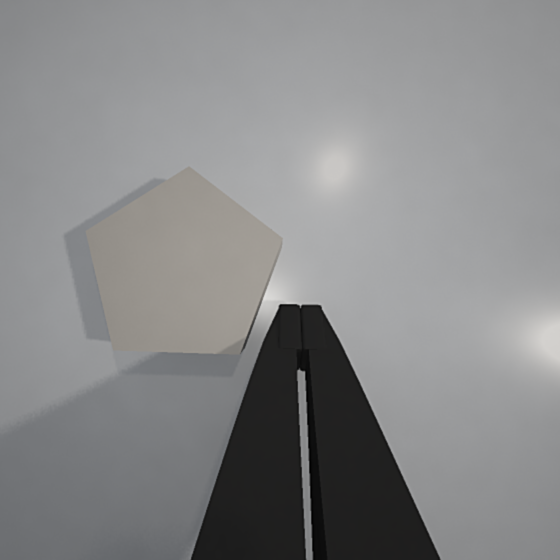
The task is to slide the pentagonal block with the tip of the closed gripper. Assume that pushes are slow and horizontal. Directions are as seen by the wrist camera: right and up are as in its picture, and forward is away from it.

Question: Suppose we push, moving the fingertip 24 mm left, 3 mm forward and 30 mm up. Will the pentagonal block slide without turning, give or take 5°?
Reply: No.

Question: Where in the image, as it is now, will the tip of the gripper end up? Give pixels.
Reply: [246, 248]
